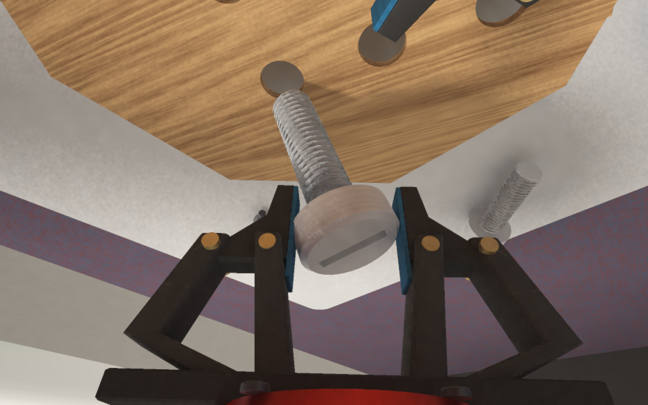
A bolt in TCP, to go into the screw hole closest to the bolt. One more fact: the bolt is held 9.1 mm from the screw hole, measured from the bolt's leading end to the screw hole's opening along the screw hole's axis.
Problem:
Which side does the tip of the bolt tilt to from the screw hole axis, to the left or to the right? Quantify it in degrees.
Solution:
left, 19 degrees
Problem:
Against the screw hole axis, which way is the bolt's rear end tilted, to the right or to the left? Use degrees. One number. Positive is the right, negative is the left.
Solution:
19
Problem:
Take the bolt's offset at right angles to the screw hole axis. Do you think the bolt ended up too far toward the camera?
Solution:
No
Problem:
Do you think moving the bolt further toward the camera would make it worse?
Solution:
No
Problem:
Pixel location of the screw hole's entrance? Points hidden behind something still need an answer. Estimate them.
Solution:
(282, 81)
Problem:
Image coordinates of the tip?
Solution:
(291, 106)
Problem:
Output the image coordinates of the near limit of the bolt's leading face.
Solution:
(293, 90)
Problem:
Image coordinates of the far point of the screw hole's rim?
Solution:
(279, 99)
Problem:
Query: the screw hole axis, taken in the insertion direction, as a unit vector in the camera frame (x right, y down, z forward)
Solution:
[0.03, -0.78, 0.62]
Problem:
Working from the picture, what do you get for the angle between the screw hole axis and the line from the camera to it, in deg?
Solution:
34 degrees
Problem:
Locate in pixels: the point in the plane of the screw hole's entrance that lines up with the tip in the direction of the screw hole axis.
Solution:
(293, 92)
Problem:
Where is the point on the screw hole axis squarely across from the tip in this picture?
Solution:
(279, 94)
